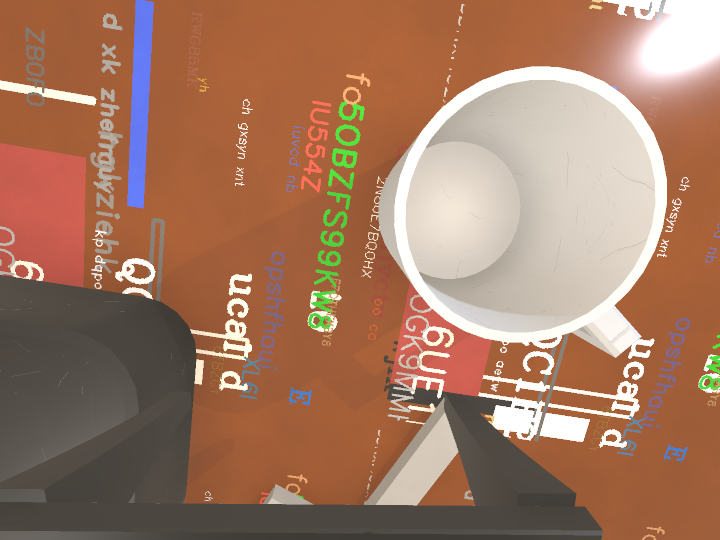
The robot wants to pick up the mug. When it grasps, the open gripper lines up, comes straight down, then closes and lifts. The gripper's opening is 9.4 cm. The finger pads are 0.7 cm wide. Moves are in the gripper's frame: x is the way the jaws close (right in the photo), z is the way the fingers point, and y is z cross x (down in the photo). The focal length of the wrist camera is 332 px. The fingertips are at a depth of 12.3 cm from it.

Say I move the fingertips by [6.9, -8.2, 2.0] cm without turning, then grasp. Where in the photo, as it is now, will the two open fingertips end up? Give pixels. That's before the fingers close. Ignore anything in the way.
[377, 177] and [620, 179]

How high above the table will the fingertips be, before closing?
6.1 cm

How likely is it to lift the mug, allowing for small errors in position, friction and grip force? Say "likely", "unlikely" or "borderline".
likely
